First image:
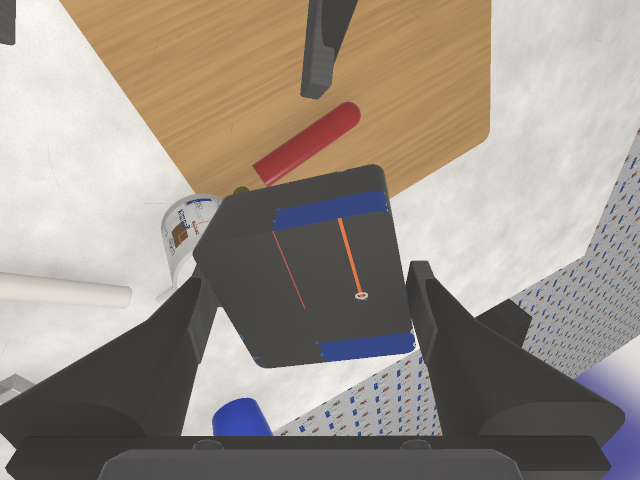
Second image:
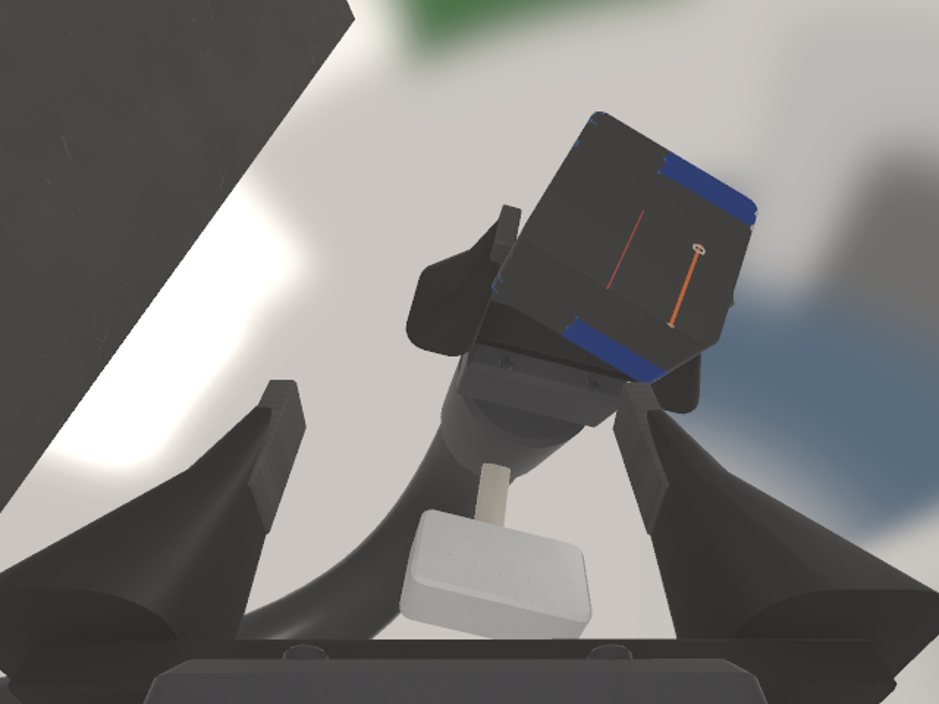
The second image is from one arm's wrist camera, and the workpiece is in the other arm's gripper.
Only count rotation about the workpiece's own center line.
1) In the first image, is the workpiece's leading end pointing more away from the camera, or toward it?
Away
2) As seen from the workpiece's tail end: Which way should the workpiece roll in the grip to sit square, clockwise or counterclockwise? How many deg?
Clockwise, 16°
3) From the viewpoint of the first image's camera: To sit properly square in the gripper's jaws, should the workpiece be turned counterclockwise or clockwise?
Clockwise
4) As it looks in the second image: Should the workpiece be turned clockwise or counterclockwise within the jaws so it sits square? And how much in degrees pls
Counterclockwise, 16°
